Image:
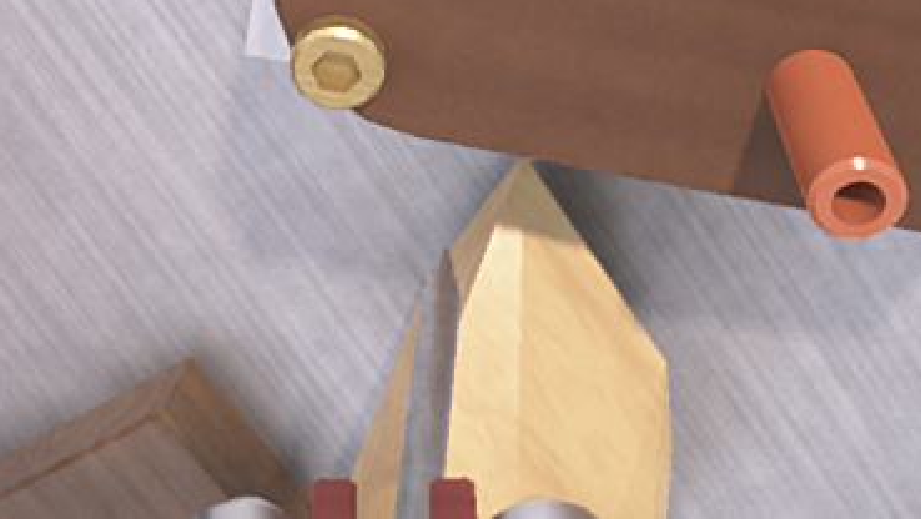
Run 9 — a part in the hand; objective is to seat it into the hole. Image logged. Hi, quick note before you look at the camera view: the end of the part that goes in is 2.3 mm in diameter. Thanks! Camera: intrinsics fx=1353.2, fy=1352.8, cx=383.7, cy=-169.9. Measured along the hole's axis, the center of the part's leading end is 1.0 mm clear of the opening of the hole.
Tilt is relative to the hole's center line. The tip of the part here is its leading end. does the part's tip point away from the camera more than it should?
no
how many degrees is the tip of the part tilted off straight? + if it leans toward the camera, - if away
+9°
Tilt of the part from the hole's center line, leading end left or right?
Right
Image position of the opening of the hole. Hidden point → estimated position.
(858, 203)
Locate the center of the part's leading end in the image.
(446, 250)
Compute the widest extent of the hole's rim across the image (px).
55 px
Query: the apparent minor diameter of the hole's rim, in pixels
44 px
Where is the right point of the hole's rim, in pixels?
(886, 199)
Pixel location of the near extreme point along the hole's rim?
(855, 181)
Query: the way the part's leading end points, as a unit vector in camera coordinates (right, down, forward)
[0.12, -0.53, 0.84]
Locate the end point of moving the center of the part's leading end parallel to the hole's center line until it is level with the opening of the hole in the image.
(446, 238)
